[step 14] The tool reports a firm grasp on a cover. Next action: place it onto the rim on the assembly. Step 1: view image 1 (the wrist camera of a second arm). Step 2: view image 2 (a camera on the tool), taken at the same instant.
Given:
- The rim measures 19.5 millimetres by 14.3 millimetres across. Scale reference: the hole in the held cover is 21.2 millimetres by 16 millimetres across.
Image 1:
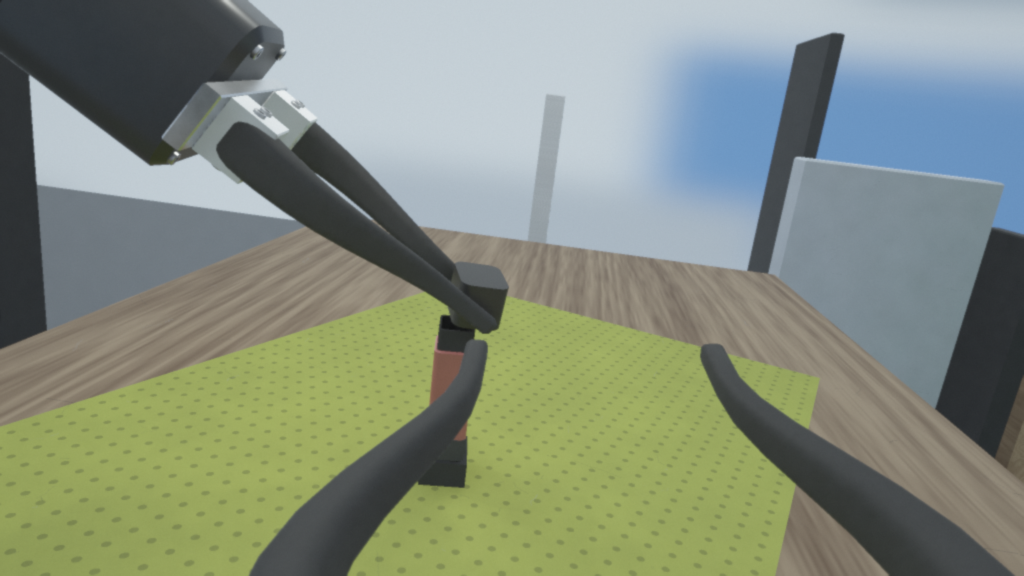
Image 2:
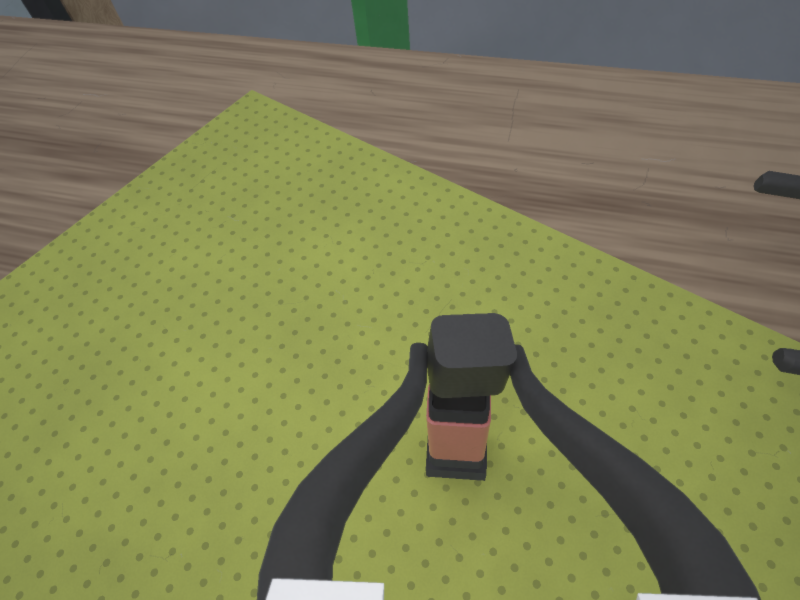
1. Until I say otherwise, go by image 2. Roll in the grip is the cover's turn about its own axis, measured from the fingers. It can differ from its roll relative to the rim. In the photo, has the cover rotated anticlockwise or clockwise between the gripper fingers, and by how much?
It has rotated 7° anticlockwise between the fingers.
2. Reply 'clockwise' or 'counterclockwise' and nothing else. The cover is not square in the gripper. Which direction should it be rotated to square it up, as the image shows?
clockwise
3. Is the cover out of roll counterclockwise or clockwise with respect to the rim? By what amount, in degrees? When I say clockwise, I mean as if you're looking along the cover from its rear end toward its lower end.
Counterclockwise, 10°
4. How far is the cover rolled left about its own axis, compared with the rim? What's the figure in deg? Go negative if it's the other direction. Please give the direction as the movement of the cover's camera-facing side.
-10
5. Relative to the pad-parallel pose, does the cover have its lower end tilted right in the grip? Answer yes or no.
No
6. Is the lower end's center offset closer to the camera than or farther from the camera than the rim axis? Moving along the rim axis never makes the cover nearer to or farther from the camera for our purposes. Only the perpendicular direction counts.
Farther
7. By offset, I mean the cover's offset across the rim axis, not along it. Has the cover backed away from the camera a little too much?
Yes
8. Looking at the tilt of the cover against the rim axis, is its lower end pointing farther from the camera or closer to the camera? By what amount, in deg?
Closer, 6°
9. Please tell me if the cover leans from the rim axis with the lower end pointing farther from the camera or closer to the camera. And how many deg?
Closer, 6°
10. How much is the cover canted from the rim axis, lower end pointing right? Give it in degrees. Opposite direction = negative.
-6
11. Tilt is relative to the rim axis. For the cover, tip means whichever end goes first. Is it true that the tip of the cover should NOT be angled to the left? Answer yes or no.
yes
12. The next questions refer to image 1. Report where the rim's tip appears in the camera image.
[457, 323]
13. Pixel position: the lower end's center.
[472, 315]
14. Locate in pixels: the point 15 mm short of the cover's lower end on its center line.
[480, 281]
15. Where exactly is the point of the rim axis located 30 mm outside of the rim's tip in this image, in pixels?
[464, 250]
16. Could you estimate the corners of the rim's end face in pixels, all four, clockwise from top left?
[440, 314], [475, 317], [475, 333], [438, 329]
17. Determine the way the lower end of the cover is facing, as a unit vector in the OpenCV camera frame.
[-0.22, 0.91, 0.36]
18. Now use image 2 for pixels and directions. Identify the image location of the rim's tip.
[459, 391]
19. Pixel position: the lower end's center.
[464, 371]
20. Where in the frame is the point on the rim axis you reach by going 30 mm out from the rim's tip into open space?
[461, 347]
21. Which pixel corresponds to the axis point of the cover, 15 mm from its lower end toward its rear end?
[471, 344]
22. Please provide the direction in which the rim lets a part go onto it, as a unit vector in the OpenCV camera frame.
[0.07, 0.55, 0.83]
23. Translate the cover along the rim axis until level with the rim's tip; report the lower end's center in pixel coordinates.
[464, 376]
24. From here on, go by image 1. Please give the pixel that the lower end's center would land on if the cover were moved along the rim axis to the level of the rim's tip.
[471, 325]
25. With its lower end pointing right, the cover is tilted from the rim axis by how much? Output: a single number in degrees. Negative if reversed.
-6
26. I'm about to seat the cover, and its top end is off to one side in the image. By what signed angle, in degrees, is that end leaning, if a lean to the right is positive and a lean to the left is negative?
6°
